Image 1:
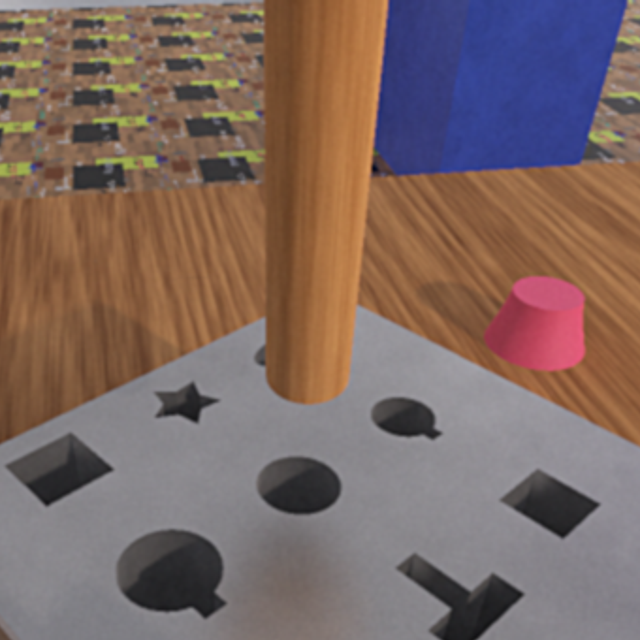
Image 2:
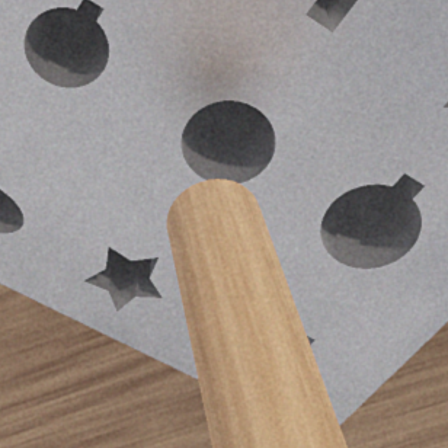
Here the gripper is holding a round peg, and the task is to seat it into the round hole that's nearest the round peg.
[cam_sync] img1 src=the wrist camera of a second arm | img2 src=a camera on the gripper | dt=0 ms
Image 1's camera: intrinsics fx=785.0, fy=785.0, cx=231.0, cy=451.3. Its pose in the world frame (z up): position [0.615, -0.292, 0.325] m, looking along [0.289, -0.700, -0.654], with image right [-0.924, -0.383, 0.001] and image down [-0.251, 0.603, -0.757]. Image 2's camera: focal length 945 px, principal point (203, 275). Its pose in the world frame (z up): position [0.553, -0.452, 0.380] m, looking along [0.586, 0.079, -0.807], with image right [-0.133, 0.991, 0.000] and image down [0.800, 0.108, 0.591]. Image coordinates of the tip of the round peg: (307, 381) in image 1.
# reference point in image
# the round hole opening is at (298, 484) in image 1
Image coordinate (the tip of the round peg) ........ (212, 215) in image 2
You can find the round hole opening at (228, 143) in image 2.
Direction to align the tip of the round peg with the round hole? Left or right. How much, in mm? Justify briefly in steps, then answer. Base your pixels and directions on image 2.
Tip at (212, 215), round hole at (228, 143)
Gap along the axis ≈ 29.3 mm
Pushed straight in, it lands at (211, 145)
Its miss has a component of 17.2 px left
Scale that way ≈ 4.38 px/mm
Offset = 17.2 / 4.38 = 3.9 mm
Answer: right, 3.9 mm
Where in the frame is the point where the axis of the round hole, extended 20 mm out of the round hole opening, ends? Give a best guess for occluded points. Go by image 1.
(303, 422)
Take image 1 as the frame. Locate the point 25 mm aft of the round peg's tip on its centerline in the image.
(311, 294)
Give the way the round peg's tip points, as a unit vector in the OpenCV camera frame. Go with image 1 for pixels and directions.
[0.04, 0.66, 0.75]
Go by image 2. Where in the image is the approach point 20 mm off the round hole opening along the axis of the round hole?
(230, 189)
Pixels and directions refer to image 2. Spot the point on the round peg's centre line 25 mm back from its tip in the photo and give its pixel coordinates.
(233, 288)
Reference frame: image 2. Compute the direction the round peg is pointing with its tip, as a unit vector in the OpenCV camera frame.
[-0.15, -0.59, 0.80]
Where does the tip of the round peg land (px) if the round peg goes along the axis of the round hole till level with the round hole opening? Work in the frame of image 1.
(299, 474)
